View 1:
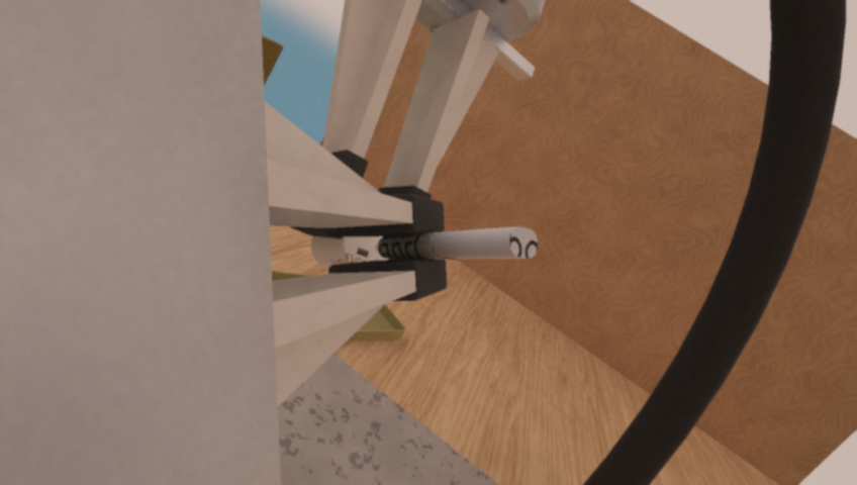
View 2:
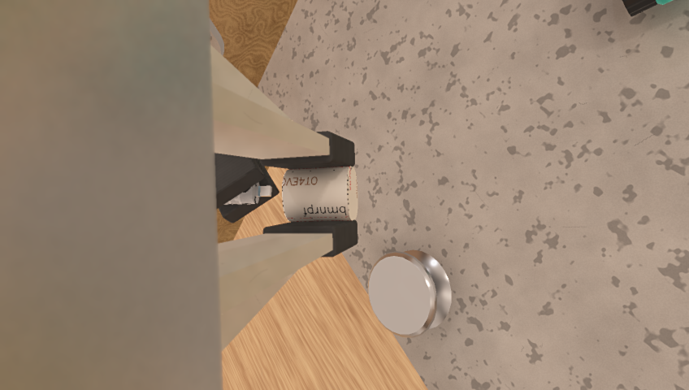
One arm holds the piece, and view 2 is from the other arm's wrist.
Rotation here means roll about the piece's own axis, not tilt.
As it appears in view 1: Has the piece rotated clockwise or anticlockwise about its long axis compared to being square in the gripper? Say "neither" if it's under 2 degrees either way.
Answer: clockwise
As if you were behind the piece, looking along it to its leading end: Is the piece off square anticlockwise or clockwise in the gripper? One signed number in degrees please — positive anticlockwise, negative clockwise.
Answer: -8.7
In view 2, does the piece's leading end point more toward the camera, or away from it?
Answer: toward
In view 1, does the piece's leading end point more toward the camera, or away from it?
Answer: away
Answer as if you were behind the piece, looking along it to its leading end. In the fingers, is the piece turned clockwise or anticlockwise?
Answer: clockwise
